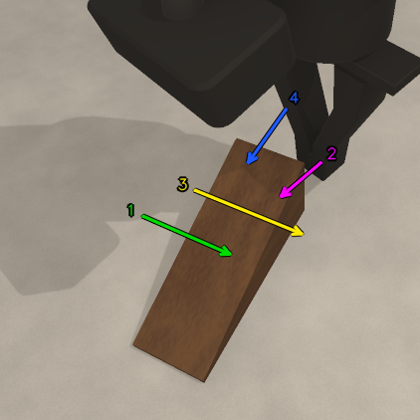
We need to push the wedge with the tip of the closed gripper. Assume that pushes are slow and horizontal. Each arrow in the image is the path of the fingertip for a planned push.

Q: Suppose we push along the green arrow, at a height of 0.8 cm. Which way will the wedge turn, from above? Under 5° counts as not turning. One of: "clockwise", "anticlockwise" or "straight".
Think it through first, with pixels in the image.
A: The push goes from [143, 216] to [229, 253].
In the image, it goes mostly right.
The center of mass is at [238, 234]. Projected to the push's height, it's at [240, 241].
The push's line passes below the center of mass.
Pushing right, below the center of mass, turns it counterclockwise.
Answer: anticlockwise
